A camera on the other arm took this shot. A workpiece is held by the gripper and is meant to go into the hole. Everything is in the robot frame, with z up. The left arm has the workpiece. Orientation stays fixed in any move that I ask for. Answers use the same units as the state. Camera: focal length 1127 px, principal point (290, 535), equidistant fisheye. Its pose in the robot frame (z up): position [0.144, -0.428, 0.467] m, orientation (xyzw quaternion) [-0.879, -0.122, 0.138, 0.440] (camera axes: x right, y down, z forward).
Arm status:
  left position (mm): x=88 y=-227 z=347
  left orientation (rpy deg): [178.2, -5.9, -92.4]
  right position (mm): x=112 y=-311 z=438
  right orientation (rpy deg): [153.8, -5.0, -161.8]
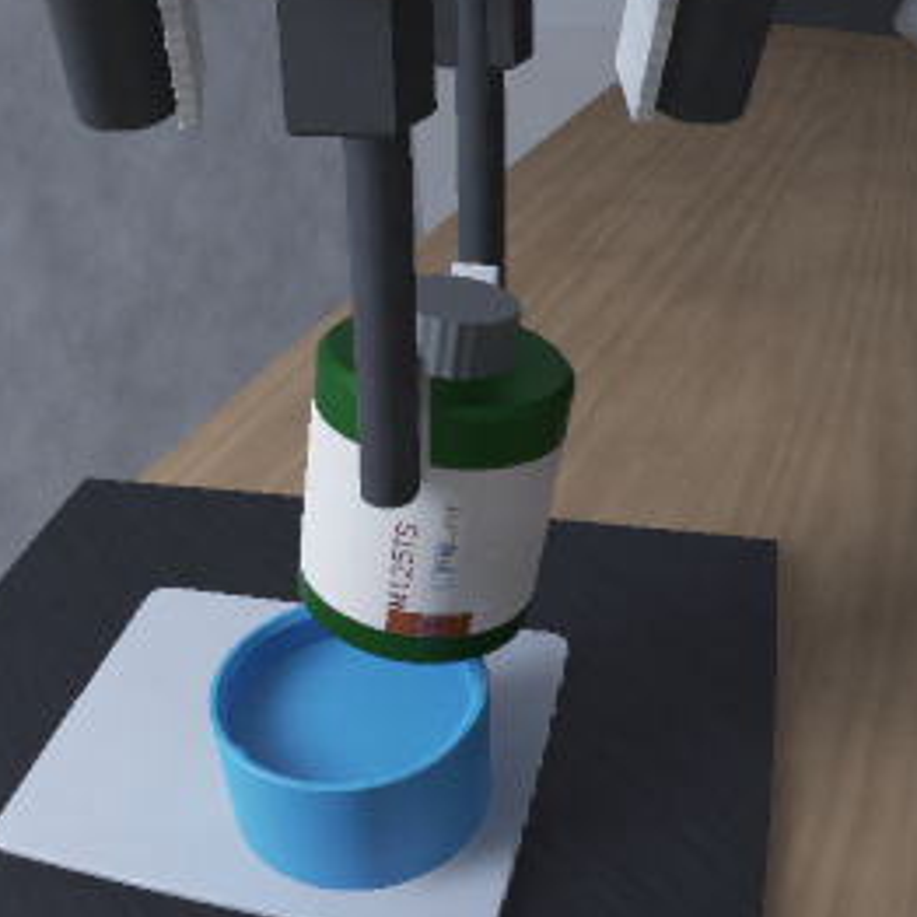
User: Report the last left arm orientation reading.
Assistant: [178.2, -5.9, -92.4]

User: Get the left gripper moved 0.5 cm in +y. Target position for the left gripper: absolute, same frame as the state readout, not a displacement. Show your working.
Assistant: Now at x=88 y=-227 z=347
Move by x=0 y=5 z=0
x: 88 + 0 = 88
y: -227 + 5 = -222
z: 347 + 0 = 347
Answer: x=88 y=-222 z=347

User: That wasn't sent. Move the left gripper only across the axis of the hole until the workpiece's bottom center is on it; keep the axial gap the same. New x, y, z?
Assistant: x=79 y=-252 z=347
